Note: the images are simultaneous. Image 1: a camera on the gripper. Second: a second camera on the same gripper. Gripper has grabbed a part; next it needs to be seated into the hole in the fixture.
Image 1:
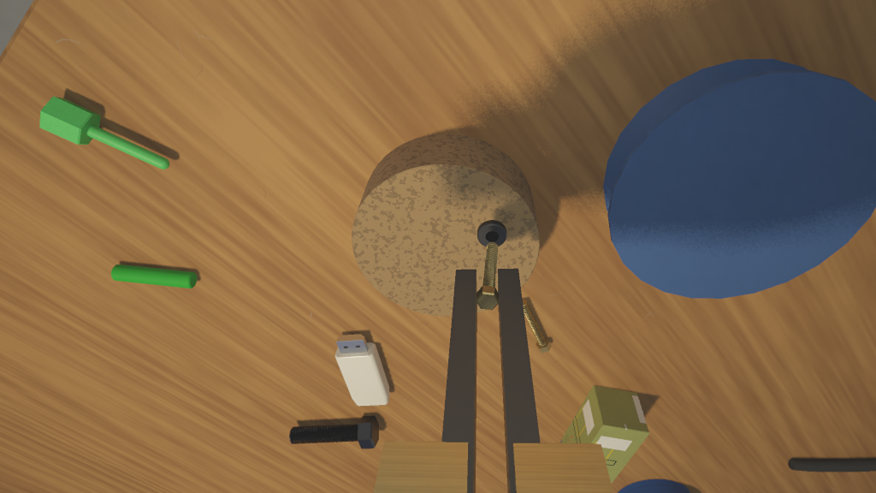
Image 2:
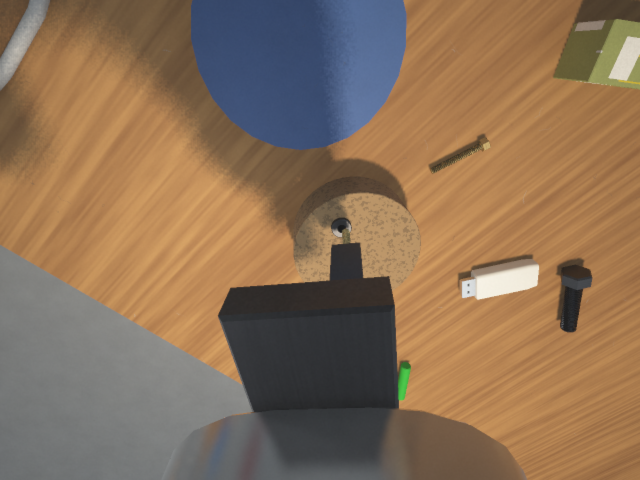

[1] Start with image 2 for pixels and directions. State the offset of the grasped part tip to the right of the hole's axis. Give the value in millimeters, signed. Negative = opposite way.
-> 1.7

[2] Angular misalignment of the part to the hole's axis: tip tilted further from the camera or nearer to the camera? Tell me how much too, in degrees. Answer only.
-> 3° nearer

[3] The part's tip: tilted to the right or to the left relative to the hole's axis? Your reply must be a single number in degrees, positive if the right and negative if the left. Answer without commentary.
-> 7

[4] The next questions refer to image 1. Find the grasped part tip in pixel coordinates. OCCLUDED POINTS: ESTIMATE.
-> [492, 246]

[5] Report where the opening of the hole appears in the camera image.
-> [492, 236]

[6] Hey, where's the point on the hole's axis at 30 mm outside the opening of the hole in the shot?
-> [494, 292]

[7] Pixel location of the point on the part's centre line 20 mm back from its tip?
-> [489, 278]

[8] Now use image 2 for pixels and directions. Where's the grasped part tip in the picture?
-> [345, 231]

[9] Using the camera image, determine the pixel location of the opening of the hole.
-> [341, 228]

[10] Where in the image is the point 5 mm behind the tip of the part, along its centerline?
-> [346, 237]

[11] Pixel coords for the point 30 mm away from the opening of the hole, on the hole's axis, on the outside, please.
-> [350, 259]

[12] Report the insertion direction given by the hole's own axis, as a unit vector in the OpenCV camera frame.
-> [-0.06, -0.47, 0.88]

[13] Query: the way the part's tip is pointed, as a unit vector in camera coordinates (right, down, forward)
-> [0.04, -0.54, 0.84]

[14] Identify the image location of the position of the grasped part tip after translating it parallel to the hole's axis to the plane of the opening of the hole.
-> [344, 228]

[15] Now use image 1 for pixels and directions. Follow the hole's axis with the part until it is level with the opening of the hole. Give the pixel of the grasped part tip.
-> [492, 240]
